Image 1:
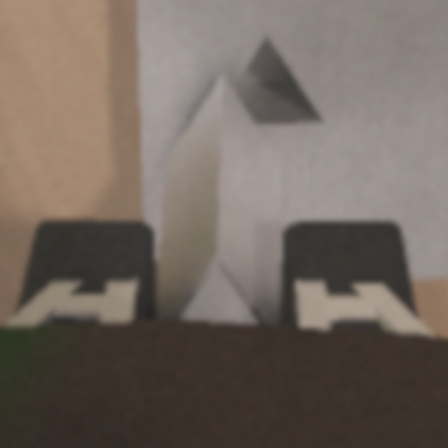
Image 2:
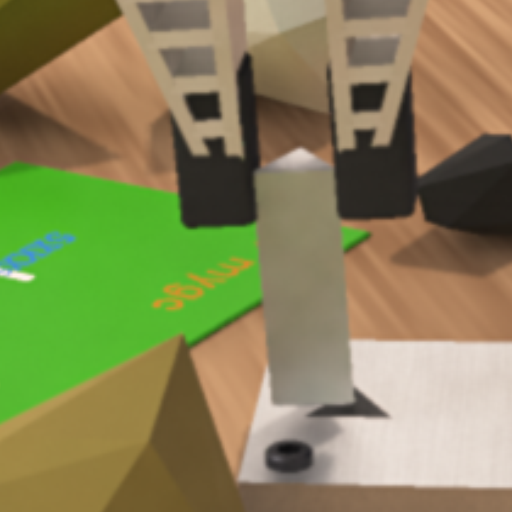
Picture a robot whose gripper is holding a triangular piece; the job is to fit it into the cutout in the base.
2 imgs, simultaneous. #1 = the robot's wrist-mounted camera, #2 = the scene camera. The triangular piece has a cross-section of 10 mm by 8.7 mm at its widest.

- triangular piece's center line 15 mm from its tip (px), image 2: (305, 280)
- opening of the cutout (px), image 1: (266, 95)
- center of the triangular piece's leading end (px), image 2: (315, 397)
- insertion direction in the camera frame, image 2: [0.04, 0.87, 0.49]
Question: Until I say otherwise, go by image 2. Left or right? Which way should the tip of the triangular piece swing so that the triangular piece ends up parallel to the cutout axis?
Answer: left
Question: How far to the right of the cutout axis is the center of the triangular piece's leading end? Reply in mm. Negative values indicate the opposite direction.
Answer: -4.3
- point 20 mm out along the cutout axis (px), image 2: (349, 252)
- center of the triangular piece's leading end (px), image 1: (222, 129)
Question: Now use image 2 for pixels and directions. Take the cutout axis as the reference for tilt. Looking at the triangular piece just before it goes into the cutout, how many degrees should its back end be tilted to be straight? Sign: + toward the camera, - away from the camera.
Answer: +1.8°
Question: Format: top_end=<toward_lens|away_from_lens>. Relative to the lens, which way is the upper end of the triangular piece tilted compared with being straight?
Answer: top_end=away_from_lens
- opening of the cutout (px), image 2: (350, 406)
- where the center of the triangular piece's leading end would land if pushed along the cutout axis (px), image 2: (315, 413)
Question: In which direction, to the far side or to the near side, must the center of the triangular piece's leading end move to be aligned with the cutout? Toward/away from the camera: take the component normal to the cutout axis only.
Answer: far side
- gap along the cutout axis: 2.2 mm
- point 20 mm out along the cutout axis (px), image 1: (285, 215)
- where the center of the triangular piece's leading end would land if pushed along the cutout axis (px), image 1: (221, 118)
